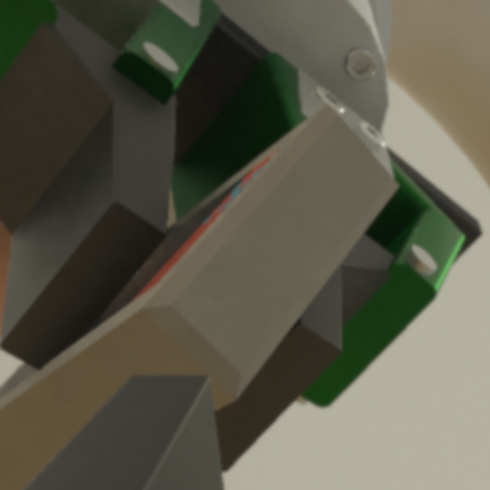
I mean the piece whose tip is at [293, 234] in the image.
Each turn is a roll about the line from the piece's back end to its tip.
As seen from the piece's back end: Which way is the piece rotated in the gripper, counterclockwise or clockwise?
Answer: counterclockwise

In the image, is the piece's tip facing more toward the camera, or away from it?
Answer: toward

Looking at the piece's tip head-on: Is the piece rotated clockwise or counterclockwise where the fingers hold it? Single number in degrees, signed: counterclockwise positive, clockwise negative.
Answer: -15

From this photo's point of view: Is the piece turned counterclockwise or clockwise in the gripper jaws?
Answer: clockwise
